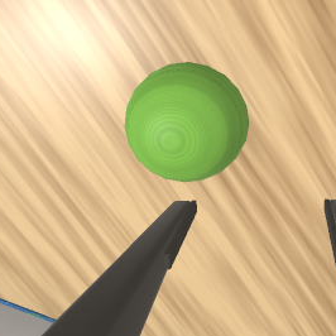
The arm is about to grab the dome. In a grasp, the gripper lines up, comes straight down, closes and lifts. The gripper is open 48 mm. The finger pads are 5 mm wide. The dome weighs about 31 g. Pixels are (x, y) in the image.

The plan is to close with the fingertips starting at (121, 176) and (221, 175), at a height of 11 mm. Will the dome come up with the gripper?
No.
